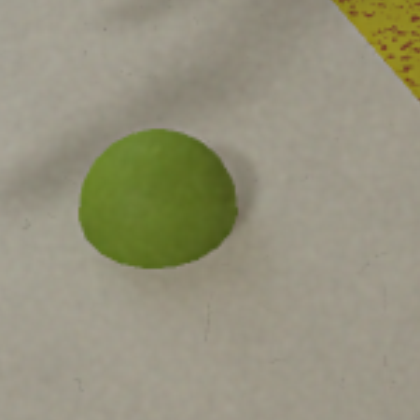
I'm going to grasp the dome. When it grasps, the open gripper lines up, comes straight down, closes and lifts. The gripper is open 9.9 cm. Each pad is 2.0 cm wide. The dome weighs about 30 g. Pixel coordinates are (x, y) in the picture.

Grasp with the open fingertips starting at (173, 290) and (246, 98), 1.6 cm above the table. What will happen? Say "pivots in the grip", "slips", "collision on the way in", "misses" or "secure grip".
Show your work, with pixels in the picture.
Way in: clear.
The fingers overlap it by 1.1 cm from their tips.
They meet a corner or a slope.
That's too steep for friction to hold.
Answer: slips
